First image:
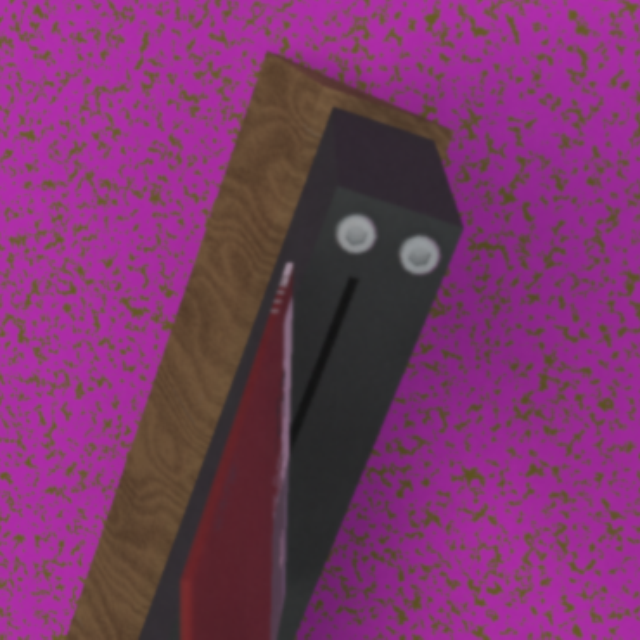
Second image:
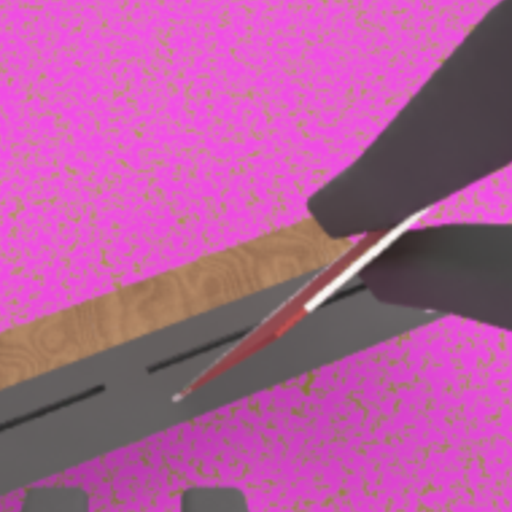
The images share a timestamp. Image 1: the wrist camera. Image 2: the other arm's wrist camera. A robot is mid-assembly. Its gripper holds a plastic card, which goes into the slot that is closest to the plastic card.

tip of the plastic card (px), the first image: (286, 434)
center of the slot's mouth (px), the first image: (291, 438)
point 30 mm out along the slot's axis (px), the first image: (288, 546)
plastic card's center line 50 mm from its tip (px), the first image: (240, 623)
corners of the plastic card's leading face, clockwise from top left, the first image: (286, 271), (293, 272), (285, 586), (279, 585)
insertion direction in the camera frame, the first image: [0.08, -0.32, 0.95]
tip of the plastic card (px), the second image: (272, 315)
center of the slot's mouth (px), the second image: (270, 323)
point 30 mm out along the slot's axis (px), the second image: (313, 311)
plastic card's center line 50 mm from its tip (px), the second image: (344, 264)
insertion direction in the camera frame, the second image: [-0.14, 0.24, 0.96]
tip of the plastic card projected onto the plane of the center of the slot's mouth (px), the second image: (271, 316)
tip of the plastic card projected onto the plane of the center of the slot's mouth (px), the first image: (286, 431)
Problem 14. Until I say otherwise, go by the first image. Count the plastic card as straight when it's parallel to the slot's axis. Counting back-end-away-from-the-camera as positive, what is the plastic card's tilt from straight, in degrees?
-2 degrees
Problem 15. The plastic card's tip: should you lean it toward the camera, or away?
toward
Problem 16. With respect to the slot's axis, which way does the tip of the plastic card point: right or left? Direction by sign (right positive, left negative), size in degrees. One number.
5
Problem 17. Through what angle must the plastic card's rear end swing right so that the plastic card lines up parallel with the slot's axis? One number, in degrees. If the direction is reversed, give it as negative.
5
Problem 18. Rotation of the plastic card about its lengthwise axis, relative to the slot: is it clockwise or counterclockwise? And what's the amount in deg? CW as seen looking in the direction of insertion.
counterclockwise, 18 degrees
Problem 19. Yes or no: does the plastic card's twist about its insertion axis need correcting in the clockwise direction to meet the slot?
Yes
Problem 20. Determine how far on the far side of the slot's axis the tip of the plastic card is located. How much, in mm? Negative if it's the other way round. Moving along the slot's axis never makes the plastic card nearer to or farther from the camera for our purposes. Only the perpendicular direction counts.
-1.1
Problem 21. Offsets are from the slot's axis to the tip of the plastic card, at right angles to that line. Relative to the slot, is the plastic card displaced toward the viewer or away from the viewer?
Toward the viewer
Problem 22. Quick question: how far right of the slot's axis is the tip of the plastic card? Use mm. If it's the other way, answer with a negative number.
-0.9
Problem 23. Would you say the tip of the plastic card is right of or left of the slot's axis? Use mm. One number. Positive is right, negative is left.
-0.9
